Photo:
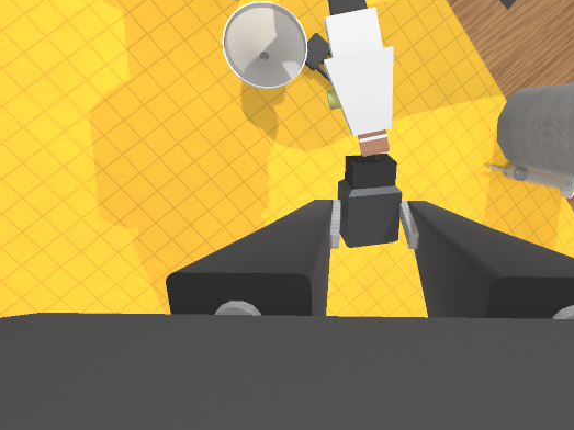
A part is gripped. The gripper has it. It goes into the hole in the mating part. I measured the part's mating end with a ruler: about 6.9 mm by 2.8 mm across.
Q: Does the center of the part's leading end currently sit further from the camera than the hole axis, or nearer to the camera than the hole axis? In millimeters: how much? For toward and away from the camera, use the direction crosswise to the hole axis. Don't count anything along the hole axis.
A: 3.1 mm nearer

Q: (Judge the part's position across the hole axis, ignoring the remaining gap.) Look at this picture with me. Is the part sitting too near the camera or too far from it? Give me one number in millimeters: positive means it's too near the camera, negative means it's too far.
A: +3.1 mm

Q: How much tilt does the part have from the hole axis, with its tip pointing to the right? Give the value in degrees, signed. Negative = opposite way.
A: 14

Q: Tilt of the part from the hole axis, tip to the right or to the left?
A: Right

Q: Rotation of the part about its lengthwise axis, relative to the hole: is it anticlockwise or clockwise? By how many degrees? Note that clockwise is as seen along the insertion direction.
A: 11° clockwise

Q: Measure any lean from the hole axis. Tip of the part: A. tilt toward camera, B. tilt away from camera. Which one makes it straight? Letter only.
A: B

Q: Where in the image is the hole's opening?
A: (370, 159)

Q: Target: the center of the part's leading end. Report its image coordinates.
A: (375, 153)

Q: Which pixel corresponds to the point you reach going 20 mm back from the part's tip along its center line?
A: (360, 73)

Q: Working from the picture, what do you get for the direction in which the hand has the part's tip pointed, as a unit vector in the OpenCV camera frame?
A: [0.20, 0.97, 0.16]

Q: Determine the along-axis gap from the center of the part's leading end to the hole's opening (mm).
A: 2.5

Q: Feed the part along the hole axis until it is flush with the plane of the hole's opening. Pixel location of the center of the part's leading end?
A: (375, 163)

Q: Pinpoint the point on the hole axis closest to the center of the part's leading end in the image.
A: (371, 149)
